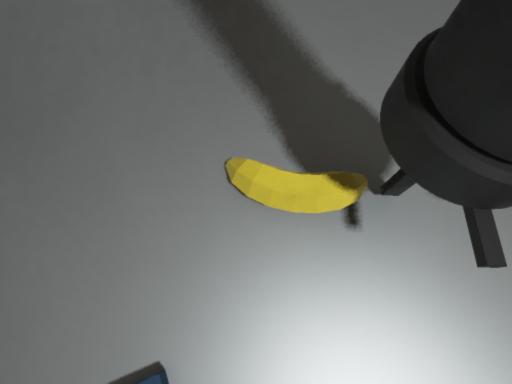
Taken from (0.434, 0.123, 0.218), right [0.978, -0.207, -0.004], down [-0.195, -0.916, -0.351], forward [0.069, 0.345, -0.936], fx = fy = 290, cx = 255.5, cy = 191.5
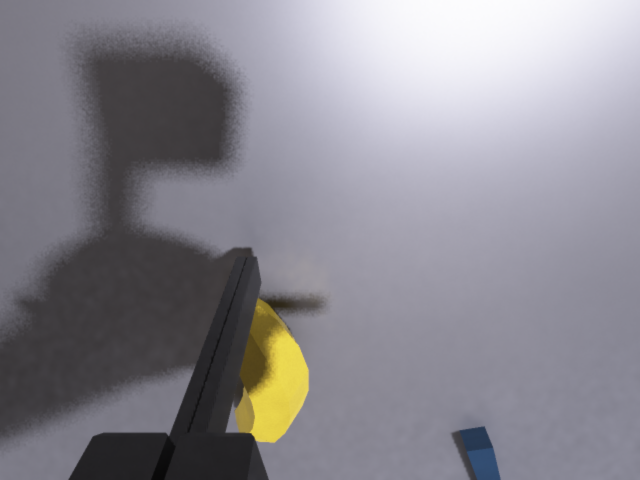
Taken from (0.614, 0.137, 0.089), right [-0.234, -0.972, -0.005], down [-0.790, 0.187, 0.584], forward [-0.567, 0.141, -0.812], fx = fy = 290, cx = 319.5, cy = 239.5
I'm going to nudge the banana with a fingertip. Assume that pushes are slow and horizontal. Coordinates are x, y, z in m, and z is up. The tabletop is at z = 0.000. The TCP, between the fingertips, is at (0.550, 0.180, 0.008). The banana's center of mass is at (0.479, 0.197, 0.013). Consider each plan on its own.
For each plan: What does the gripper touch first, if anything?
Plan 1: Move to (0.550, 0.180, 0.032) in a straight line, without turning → Nothing
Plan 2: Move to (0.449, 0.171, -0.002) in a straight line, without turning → The banana
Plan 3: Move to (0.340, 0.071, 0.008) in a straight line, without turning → The bar
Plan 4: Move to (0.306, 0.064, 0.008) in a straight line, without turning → The bar
